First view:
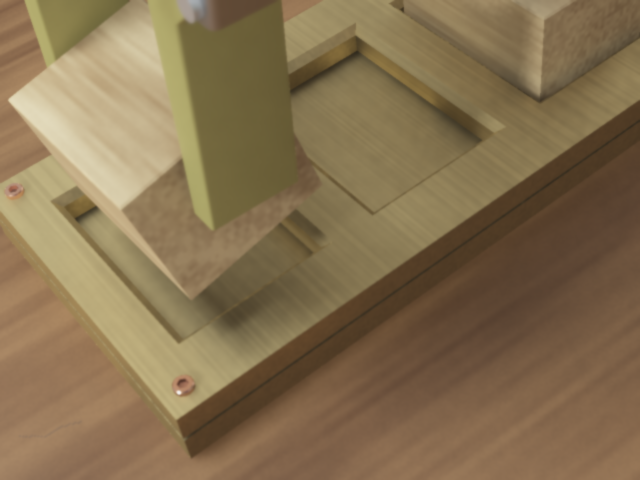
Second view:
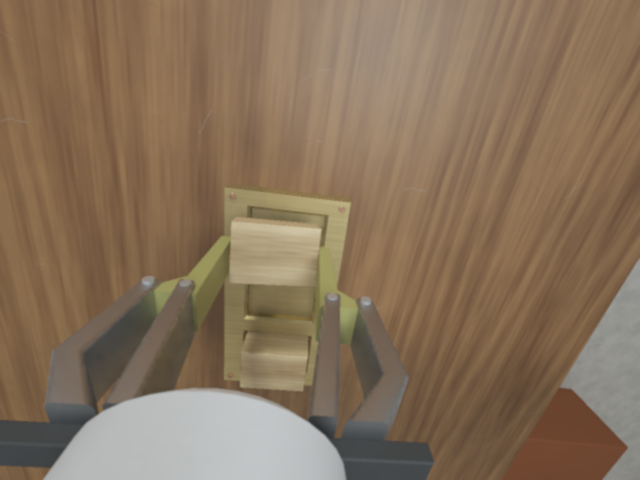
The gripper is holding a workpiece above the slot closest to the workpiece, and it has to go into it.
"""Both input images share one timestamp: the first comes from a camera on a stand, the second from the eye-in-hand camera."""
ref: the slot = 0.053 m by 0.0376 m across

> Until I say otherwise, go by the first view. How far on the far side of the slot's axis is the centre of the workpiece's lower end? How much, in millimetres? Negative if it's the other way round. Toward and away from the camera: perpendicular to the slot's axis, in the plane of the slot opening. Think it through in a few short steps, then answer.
The first view: leading end at (194, 187), slot at (186, 220)
The second view: leading end at (274, 246), slot at (286, 237)
Let g be the gap along the axis, d the offset away from the first view's camera, and s the offset to the right in the first view
s ≈ 3.8 mm
In the first view it looks 6.4 mm out along the axis: 0.7 g + 0.72 d - 0.01 s = 6.4
In the second view it looks -6.2 mm across the axis (right is positive): 0.97 d - 0.24 s = -6.2
Solving: g = 14.8 mm, d = -5.5 mm
=> -5.5

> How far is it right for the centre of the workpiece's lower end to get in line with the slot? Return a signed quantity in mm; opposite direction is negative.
-3.8

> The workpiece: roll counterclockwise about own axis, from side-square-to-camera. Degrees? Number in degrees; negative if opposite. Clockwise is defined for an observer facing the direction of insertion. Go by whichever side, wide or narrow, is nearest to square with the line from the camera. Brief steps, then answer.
Across its leading end, its midline runs from (133, 240) to (254, 136)
Square to the camera, that would run from (128, 232) to (260, 142)
So it's rolled about 10° counterclockwise
=> 10
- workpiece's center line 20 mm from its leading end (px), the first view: (152, 126)
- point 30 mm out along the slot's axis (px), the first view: (158, 125)
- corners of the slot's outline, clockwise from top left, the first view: (61, 201), (191, 125), (320, 241), (181, 333)
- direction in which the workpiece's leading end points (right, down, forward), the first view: [0.35, 0.59, 0.73]
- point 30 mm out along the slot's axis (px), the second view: (282, 254)
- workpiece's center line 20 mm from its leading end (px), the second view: (275, 252)
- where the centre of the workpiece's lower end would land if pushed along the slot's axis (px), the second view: (277, 238)
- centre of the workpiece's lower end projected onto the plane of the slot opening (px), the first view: (207, 232)
